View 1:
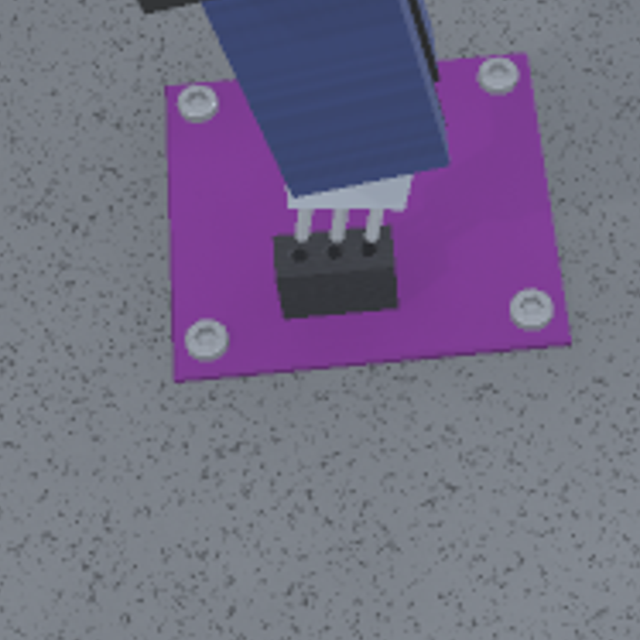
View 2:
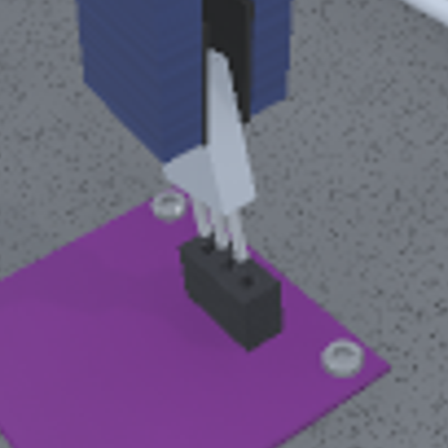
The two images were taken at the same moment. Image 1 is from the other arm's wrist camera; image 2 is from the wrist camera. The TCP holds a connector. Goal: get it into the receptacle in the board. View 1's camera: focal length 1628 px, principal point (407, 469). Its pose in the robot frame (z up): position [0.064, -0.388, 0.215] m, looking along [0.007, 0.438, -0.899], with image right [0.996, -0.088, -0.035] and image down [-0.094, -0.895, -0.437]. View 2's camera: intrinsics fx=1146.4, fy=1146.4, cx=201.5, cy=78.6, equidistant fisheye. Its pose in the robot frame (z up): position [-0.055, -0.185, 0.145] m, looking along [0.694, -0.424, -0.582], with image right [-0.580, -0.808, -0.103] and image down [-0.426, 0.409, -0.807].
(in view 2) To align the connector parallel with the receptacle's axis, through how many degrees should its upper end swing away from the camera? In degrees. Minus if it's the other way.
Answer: -9
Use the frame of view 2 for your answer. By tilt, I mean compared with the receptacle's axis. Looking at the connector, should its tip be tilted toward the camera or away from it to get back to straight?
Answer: away
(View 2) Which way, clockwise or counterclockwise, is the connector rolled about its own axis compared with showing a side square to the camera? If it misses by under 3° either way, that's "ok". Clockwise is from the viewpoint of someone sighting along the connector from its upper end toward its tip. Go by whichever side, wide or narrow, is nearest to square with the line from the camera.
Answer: Counterclockwise
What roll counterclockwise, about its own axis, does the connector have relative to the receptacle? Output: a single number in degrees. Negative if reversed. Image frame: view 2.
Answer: 0
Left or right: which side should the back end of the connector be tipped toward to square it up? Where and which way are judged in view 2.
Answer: Right
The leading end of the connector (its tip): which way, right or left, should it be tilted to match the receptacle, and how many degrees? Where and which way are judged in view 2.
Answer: Left, 5°
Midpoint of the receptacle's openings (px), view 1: (333, 251)
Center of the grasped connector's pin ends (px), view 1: (336, 236)
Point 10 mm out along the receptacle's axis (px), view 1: (328, 211)
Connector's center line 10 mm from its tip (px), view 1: (344, 195)
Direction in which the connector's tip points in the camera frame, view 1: [-0.14, 0.44, 0.89]
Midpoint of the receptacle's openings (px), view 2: (228, 263)
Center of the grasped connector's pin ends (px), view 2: (223, 244)
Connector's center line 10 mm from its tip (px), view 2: (211, 193)
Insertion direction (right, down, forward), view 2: [0.10, 0.81, 0.58]
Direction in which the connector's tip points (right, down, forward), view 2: [0.20, 0.87, 0.45]
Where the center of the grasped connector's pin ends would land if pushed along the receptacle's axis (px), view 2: (225, 261)
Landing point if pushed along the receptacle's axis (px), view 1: (338, 250)
